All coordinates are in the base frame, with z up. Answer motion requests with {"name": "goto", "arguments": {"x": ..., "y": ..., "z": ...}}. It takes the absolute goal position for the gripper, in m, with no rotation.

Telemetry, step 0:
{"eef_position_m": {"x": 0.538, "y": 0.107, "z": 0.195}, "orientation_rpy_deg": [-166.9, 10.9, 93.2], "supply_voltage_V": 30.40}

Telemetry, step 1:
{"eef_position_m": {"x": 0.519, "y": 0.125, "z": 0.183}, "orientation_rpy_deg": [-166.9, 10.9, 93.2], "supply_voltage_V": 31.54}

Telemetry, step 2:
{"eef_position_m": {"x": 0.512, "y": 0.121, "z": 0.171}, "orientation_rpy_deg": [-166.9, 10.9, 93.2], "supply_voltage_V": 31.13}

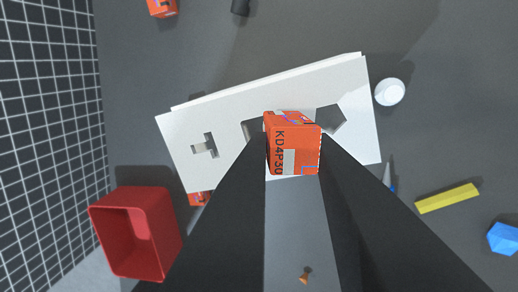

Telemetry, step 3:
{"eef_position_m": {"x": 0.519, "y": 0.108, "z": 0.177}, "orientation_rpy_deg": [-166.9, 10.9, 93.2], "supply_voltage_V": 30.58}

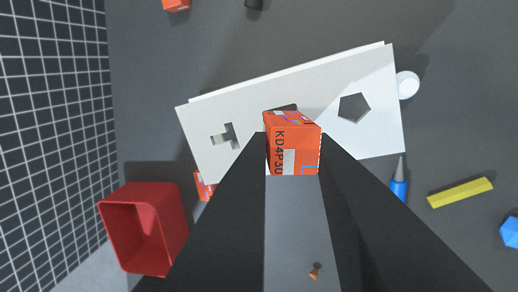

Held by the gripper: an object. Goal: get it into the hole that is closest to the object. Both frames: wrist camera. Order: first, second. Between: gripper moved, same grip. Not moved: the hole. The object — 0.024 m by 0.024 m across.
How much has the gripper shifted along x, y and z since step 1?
{"x": 0.000, "y": -0.017, "z": -0.006}
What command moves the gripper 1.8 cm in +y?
{"name": "goto", "arguments": {"x": 0.519, "y": 0.126, "z": 0.177}}
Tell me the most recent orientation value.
[-166.9, 10.9, 93.2]
